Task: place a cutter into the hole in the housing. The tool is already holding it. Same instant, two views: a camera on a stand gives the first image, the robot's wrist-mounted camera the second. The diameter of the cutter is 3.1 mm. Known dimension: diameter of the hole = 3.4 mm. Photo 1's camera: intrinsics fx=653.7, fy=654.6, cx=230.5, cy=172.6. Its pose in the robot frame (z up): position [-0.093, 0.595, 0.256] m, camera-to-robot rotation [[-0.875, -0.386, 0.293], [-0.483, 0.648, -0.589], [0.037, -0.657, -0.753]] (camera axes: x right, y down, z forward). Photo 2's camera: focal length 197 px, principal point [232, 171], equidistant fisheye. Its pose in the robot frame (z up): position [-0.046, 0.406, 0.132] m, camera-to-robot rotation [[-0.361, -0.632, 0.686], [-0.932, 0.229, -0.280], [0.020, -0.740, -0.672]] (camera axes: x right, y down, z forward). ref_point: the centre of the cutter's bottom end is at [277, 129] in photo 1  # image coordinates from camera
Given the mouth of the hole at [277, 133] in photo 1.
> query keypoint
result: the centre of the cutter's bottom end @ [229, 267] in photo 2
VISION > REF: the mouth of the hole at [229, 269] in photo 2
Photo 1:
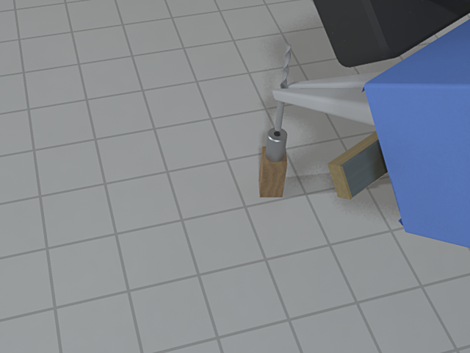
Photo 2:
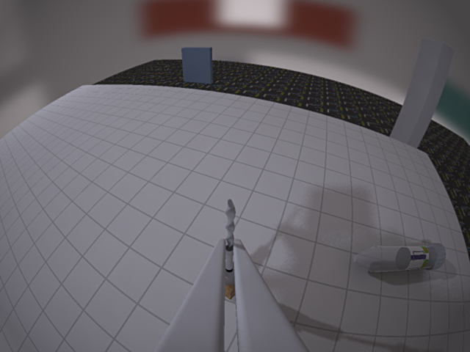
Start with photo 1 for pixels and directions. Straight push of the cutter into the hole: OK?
Yes. It's lined up and straight, so push it straight in.
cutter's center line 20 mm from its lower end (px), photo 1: [281, 96]
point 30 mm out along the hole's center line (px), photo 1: [283, 84]
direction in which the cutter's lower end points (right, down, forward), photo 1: [-0.04, 0.66, 0.75]
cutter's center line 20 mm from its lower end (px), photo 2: [229, 249]
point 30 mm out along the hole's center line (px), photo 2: [230, 241]
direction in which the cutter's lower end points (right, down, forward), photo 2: [-0.02, 0.74, 0.67]
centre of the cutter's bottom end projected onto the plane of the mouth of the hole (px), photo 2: [229, 269]
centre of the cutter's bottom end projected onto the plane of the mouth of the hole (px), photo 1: [277, 133]
